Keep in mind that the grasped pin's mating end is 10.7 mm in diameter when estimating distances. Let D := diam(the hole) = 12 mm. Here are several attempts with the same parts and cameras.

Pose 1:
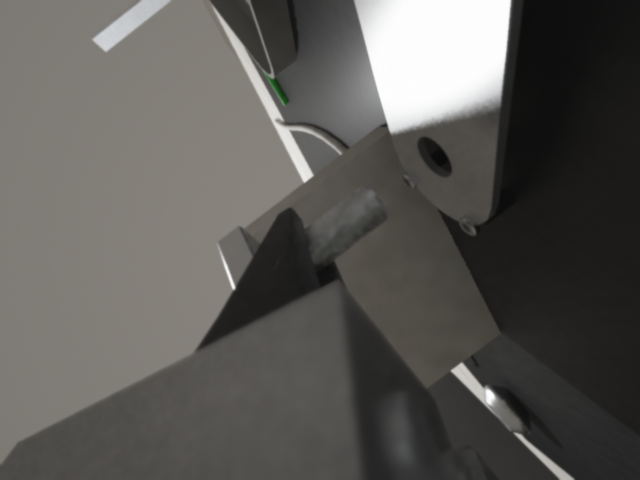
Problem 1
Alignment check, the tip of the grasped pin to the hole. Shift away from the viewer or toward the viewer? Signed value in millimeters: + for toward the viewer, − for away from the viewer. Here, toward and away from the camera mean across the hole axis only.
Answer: 0
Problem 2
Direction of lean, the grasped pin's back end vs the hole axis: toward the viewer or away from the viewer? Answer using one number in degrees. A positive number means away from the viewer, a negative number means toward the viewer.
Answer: 0
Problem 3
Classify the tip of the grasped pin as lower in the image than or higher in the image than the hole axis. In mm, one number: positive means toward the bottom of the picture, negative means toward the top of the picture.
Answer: 0
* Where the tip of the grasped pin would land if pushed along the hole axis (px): [434, 157]
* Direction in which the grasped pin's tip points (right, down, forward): [0.80, -0.60, -0.02]
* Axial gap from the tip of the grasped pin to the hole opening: 18 mm

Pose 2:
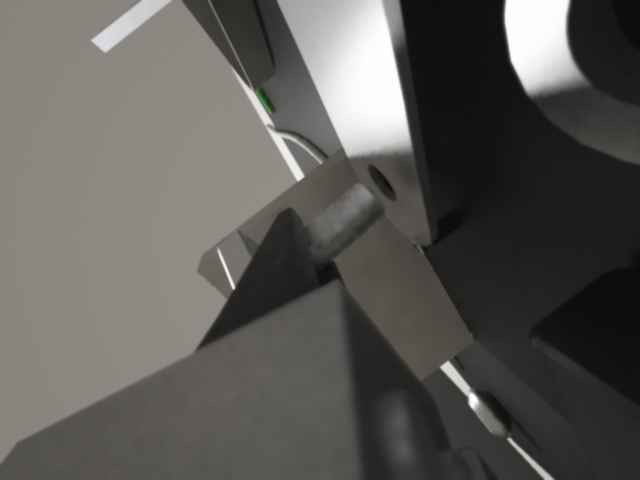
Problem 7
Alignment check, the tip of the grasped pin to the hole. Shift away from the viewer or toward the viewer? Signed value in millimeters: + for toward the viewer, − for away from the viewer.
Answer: -4
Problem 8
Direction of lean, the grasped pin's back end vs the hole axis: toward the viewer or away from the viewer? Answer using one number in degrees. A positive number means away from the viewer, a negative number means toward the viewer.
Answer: 1
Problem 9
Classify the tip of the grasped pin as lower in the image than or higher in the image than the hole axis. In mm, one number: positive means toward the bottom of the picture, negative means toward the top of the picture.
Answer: 2
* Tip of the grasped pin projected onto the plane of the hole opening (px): [389, 185]
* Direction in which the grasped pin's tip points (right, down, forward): [0.76, -0.65, -0.05]
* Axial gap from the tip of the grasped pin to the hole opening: 5 mm

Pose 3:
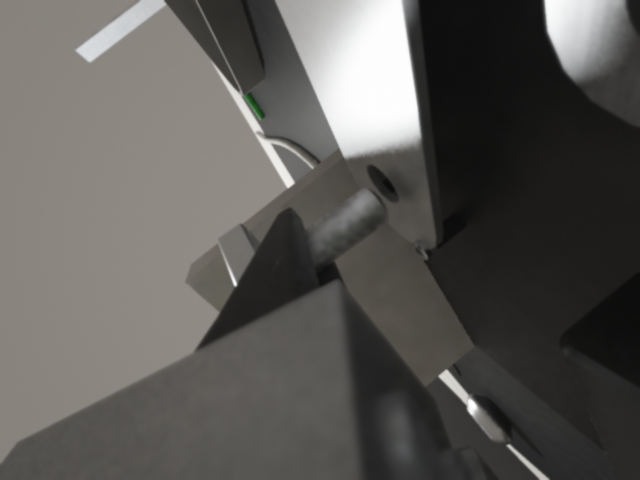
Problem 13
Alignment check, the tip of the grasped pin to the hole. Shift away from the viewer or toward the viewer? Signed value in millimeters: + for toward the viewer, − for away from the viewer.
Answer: 2
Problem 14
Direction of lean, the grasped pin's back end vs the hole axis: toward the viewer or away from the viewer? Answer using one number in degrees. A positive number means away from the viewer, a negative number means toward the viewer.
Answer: -1
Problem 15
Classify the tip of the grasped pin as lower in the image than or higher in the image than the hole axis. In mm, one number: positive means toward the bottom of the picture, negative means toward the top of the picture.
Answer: 3
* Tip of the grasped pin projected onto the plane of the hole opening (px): [388, 195]
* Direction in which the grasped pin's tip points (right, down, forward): [0.81, -0.58, 0.04]
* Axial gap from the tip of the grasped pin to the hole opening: 3 mm

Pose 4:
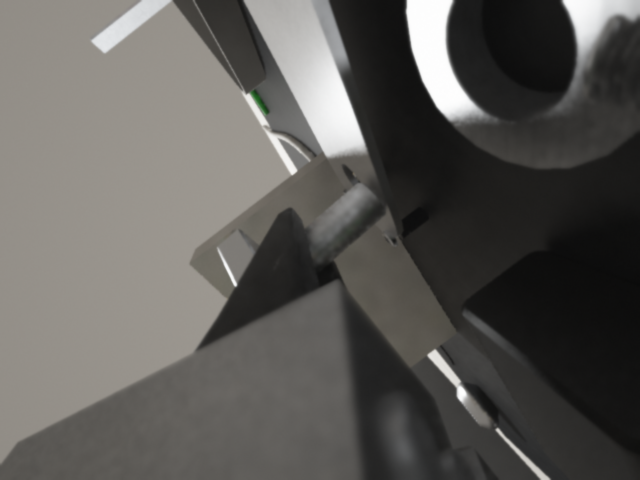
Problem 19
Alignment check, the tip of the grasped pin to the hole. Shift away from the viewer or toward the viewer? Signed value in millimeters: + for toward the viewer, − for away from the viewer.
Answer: -11
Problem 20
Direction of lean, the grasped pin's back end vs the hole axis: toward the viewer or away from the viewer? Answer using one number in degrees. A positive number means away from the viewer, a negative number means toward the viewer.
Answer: -3
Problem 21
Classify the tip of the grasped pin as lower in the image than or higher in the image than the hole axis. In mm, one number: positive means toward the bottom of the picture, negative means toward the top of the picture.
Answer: 7
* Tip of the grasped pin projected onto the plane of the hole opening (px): [375, 195]
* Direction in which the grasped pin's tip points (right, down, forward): [0.76, -0.65, 0.02]
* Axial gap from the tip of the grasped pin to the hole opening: 0 mm

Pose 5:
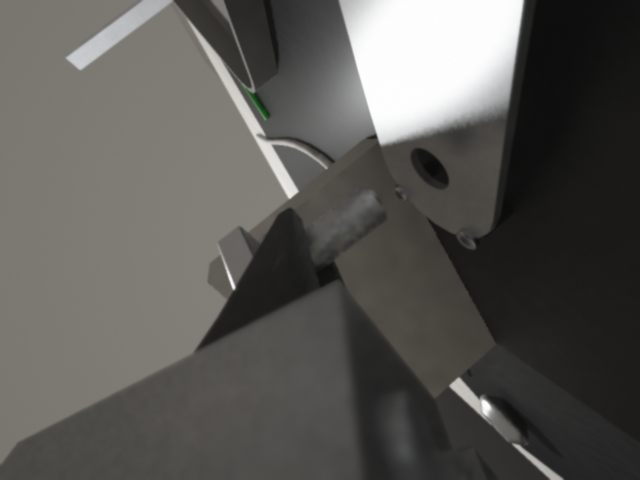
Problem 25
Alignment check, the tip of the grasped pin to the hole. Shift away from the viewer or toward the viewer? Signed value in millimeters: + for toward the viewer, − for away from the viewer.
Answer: 5
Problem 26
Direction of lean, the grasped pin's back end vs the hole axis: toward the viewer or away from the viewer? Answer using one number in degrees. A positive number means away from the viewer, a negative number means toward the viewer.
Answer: 4
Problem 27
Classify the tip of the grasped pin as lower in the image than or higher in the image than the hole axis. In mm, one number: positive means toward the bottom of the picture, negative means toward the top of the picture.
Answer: -2
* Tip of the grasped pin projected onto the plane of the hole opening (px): [416, 168]
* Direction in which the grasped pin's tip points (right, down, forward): [0.80, -0.60, -0.02]
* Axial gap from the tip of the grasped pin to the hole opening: 13 mm

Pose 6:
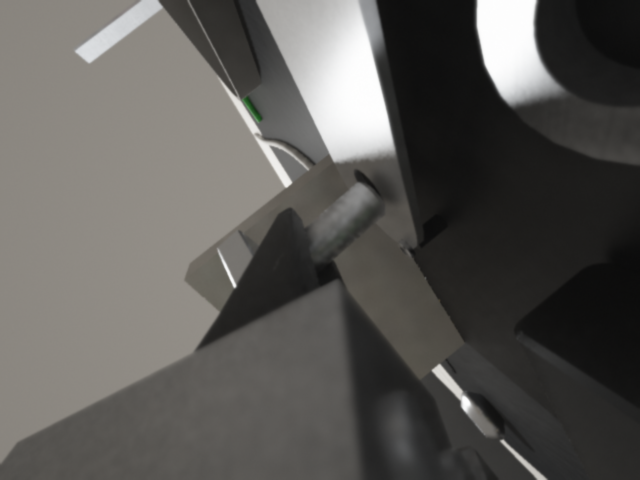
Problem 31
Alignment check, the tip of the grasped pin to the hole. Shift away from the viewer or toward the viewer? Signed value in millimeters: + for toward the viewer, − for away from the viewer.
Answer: -5
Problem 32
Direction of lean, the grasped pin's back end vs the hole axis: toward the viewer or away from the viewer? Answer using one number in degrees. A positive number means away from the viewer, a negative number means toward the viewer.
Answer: 1
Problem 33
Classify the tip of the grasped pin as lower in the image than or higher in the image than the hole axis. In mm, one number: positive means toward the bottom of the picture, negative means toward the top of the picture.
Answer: 3
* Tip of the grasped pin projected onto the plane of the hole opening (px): [378, 192]
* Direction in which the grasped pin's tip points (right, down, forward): [0.75, -0.66, 0.00]
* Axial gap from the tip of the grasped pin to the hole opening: 1 mm

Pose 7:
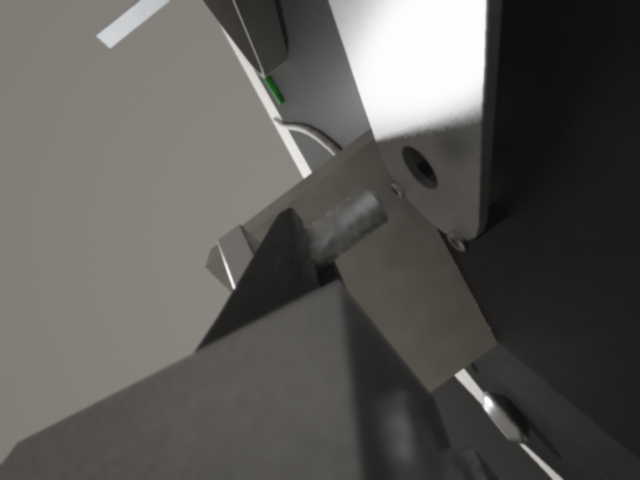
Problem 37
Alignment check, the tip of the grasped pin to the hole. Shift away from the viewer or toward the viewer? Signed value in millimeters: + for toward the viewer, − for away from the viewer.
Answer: 6
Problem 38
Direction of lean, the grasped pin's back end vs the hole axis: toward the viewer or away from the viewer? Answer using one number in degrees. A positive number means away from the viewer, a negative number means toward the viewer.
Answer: -2
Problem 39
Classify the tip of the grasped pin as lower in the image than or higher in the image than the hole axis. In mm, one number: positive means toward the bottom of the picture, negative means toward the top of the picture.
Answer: 1
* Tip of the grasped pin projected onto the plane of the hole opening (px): [413, 175]
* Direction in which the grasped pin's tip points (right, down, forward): [0.81, -0.59, -0.01]
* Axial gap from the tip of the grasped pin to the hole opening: 11 mm

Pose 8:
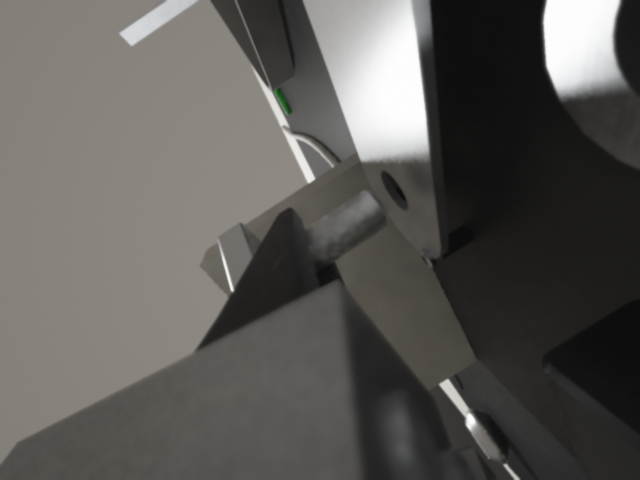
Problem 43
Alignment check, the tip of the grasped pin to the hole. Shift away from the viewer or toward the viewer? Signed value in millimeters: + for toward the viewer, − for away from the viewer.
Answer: -2
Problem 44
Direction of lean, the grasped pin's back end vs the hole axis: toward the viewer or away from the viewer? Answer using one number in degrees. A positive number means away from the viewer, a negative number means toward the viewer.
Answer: 1
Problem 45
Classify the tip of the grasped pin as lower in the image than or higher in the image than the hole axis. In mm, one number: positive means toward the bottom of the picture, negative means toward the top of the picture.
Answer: 1
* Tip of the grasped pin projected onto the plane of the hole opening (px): [398, 193]
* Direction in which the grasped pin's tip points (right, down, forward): [0.83, -0.55, -0.04]
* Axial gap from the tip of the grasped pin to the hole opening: 6 mm
